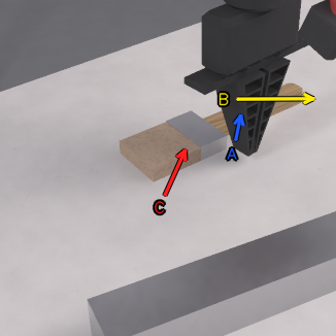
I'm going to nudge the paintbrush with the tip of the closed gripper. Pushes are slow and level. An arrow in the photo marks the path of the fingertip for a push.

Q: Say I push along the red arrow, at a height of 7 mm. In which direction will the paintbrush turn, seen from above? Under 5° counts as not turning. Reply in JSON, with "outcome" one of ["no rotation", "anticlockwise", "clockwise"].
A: {"outcome": "clockwise"}
